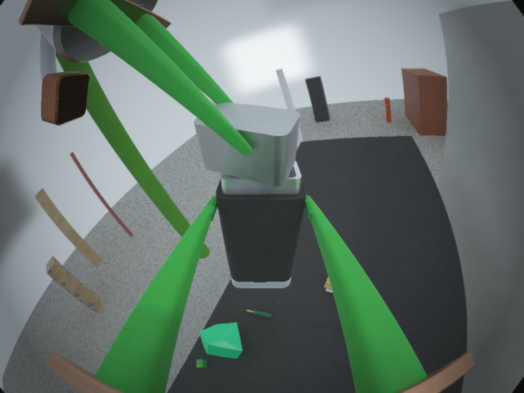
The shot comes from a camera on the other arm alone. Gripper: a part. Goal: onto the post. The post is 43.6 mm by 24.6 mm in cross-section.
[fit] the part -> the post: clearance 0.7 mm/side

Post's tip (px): [260, 168]
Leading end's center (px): [249, 161]
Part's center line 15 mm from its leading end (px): [247, 138]
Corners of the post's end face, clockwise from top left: [226, 159], [295, 159], [302, 179], [219, 179]
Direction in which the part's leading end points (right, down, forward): [0.03, 0.68, 0.73]
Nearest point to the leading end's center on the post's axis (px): [260, 161]
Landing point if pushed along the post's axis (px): [249, 168]
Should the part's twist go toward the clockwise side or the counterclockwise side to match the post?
counterclockwise
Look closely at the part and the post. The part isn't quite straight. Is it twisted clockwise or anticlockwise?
clockwise
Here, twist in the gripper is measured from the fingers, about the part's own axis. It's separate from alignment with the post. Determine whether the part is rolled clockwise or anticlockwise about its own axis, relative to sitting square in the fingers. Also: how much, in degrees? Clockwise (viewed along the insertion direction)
22 degrees clockwise
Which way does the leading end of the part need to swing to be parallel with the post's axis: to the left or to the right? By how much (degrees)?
1 degree left
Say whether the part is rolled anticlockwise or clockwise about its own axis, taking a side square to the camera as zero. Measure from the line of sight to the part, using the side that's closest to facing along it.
Clockwise
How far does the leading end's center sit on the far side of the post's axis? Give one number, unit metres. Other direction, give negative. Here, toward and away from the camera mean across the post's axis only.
-0.0005
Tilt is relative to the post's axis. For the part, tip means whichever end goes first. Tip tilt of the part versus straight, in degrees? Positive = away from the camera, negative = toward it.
+12°
